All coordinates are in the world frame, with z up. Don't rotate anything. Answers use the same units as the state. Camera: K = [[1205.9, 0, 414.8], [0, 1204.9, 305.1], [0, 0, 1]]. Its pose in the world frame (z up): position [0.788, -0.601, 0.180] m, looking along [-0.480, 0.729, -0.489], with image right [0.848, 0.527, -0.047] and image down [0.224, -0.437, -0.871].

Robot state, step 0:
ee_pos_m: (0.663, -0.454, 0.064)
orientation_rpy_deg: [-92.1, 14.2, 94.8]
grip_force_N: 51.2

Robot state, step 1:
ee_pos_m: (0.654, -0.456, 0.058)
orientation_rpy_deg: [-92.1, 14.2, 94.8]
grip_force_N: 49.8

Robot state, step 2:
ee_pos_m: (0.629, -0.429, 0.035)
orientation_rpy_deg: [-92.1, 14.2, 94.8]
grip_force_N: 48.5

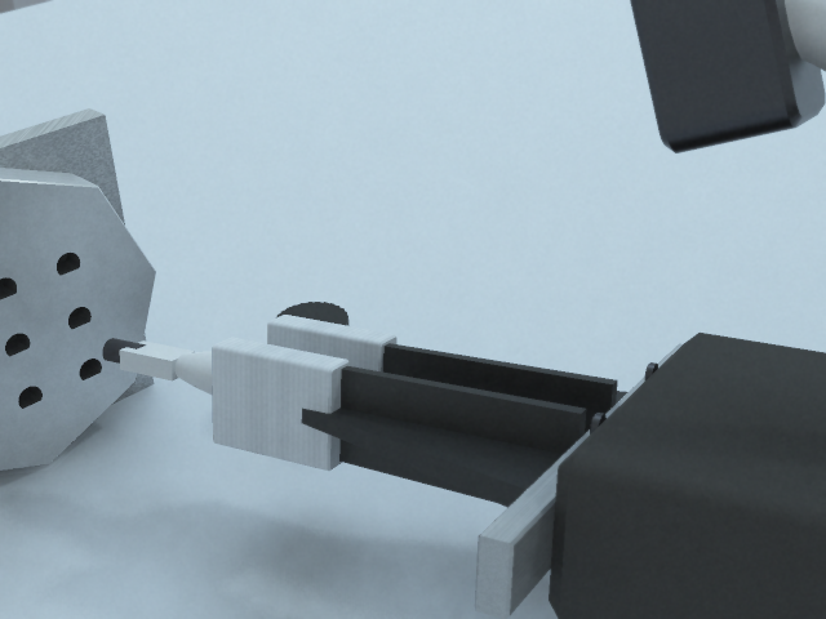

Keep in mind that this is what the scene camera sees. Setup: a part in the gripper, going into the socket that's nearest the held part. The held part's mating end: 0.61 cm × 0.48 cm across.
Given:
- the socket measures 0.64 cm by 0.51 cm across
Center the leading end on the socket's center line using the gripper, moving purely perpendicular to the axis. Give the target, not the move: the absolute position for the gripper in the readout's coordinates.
(0.629, -0.428, 0.037)

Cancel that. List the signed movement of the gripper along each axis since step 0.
(-0.034, 0.025, -0.029)

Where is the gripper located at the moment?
(0.629, -0.429, 0.035)
